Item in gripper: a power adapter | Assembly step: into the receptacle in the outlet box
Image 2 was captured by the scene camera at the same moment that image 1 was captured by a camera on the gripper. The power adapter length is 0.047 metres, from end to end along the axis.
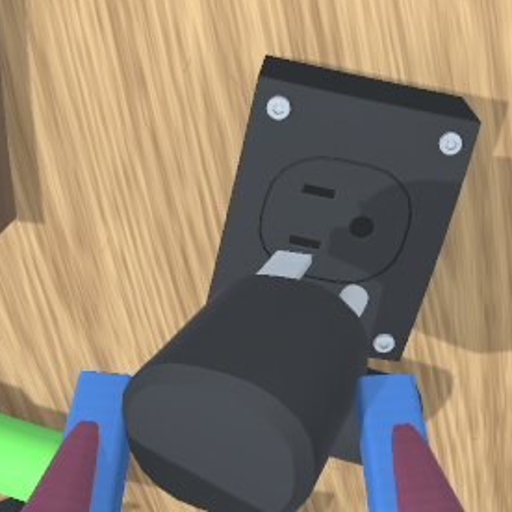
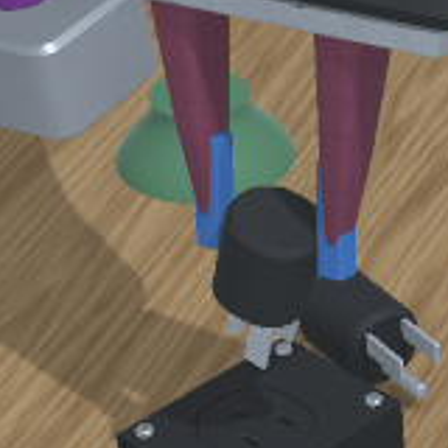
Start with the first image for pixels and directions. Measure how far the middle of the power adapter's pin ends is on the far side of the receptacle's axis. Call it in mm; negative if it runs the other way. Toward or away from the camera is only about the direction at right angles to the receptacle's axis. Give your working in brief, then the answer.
The first image: tip at [322, 290], receptacle at [335, 223]
The second image: tip at [253, 340], receptacle at [255, 422]
Let g be the gap along the axis, d the offset away from the first image's camera, and s the offset to the right in the first image
s ≈ -2.7 mm
In the first image it looks 12.2 mm out along the axis: 0.44 g + 0.9 d + 0.02 s = 12.2
In the second image it looks 22.1 mm out along the axis: 0.8 g + 0.49 d + 0.35 s = 22.1
Solving: g = 29.2 mm, d = -0.7 mm
Answer: -0.7

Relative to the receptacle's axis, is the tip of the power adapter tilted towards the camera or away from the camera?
Away

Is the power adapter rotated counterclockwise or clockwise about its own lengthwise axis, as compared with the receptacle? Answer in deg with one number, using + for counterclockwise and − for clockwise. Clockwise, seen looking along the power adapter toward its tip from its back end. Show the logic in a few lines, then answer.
Across its tip, its midline runs from [278, 284] to [368, 297]
Matched to the receptacle, that would run from [279, 275] to [366, 306]
So it's rolled about 13° counterclockwise
Answer: 13

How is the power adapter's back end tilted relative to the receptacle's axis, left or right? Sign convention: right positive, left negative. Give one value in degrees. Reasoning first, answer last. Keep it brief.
Tip at [322, 290]
30 mm back along its center line: [259, 383]
If it were straight, that would be at [322, 398]
The difference has a component of 62.6 px left
At about 7.28 px/mm, that's 62.6 / 7.28 = 8.6 mm
Its back end leans asin(8.6 / 30) = 17° that way, so its tip points right
Answer: -17
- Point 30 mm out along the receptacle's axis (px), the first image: [338, 295]
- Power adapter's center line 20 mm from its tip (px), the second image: [263, 289]
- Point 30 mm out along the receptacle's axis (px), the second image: [246, 334]
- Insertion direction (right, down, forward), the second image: [-0.05, 0.79, 0.62]
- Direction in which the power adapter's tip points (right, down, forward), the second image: [-0.29, 0.64, 0.71]
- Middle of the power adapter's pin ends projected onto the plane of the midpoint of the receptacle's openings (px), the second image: [261, 426]
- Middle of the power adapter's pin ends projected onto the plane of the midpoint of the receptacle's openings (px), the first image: [322, 220]

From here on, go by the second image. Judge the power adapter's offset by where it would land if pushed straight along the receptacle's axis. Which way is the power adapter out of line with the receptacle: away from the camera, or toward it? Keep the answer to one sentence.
It is out of line toward the camera.

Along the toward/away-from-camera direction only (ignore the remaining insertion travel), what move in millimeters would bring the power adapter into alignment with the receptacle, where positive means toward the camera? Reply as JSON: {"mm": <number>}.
{"mm": -2.2}
